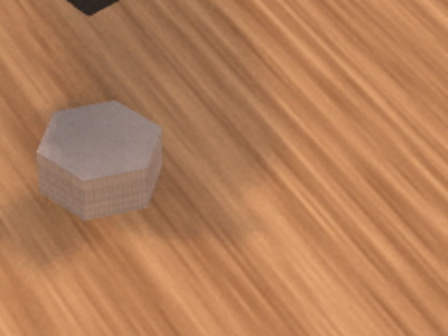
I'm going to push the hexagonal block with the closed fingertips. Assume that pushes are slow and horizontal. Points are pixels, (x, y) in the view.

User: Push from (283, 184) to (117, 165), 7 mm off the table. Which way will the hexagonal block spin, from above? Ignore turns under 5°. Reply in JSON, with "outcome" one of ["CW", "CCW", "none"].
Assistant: {"outcome": "none"}
